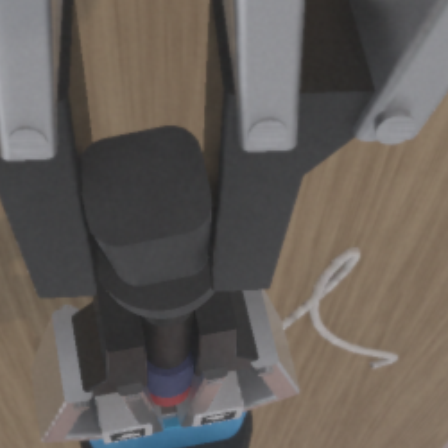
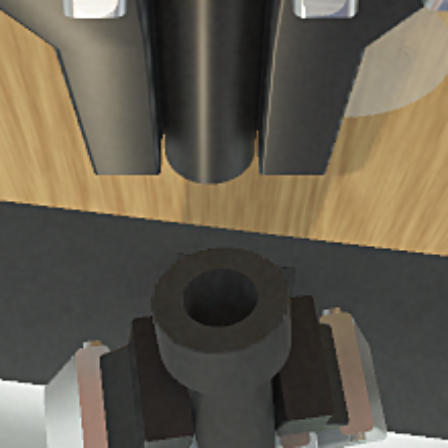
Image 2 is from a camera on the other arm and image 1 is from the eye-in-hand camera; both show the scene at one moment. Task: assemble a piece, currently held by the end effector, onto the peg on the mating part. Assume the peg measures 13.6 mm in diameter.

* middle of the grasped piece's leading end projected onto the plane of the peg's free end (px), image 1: [162, 318]
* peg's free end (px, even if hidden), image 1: [166, 298]
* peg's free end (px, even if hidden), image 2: [209, 153]
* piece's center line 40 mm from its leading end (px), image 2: [234, 419]
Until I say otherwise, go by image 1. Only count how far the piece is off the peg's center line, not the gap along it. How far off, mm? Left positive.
1 mm
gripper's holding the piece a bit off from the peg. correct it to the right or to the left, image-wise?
to the right
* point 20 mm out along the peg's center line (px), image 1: [166, 264]
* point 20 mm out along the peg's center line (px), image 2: [209, 225]
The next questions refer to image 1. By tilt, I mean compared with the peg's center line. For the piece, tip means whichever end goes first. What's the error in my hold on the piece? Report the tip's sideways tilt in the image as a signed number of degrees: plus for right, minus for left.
2.5°
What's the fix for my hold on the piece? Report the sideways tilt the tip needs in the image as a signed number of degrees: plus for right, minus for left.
-2.5°
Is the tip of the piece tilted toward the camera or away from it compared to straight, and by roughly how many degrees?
Away from the camera, 13.1°
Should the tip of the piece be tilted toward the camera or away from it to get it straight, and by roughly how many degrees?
Toward the camera, 13.1°
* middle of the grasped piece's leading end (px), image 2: [220, 296]
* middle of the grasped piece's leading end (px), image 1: [161, 253]
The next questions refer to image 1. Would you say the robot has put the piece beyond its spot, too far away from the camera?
No
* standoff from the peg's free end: 37 mm
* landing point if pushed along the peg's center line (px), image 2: [222, 179]
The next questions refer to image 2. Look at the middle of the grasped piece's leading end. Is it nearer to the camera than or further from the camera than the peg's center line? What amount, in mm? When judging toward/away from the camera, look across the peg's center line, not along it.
nearer, 5 mm
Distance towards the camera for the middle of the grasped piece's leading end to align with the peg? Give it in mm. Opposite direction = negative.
-5
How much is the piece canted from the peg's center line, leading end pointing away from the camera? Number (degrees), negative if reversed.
12.4
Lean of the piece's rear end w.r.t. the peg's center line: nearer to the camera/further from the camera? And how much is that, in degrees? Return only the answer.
nearer, 12.4 deg
